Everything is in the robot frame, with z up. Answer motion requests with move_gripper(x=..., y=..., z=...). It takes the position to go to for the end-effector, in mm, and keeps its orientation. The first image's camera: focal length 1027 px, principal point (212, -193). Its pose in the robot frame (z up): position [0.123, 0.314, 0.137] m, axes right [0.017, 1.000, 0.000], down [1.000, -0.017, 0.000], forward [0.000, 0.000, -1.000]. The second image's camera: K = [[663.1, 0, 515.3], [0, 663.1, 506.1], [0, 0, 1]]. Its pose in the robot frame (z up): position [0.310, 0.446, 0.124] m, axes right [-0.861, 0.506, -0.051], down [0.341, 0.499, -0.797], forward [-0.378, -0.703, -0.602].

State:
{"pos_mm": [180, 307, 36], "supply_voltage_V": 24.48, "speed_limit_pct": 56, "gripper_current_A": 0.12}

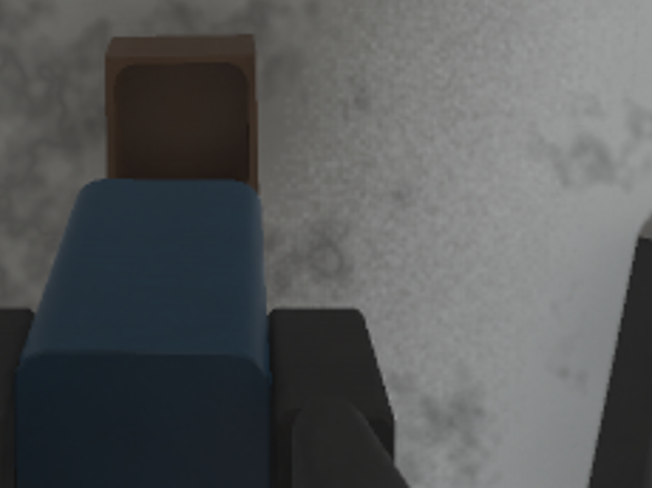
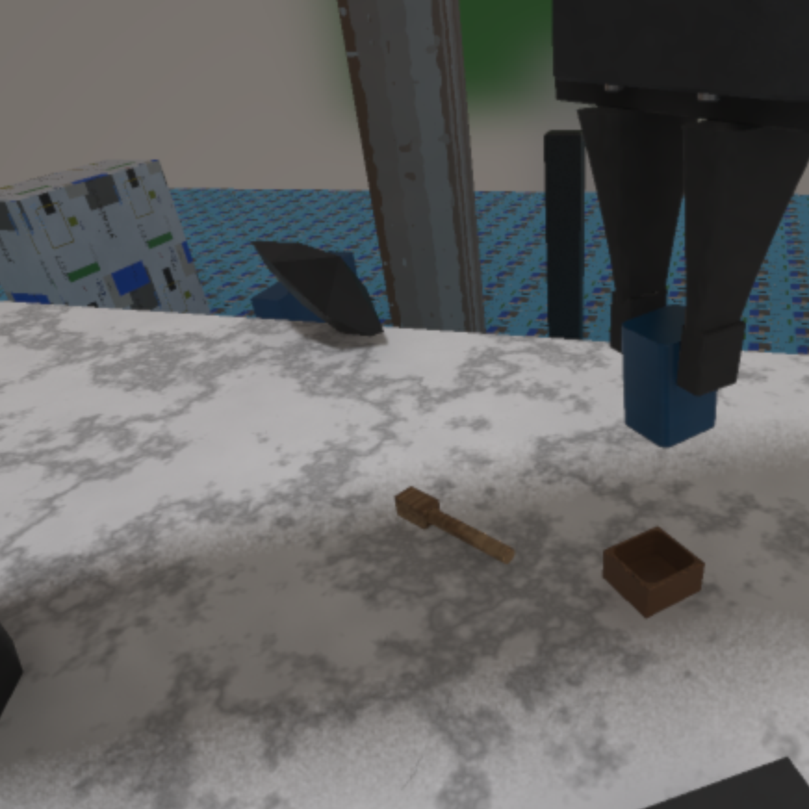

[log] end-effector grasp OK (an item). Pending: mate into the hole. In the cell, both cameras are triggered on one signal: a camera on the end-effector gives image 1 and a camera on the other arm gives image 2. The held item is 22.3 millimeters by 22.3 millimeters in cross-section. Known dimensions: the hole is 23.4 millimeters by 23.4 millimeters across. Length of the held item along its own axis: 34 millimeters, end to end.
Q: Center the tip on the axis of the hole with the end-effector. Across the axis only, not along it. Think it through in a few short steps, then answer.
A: Now at [180, 307, 36]
Move by [1, 0, 0]
x: 180 + 1 = 181
y: 307 + 0 = 307
z: 36 + 0 = 36
=> move_gripper(x=181, y=307, z=36)
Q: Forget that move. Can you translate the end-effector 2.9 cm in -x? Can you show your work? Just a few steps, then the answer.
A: Now at [180, 307, 36]
Move by [-29, 0, 0]
x: 180 - 29 = 151
y: 307 + 0 = 307
z: 36 + 0 = 36
=> move_gripper(x=151, y=307, z=36)
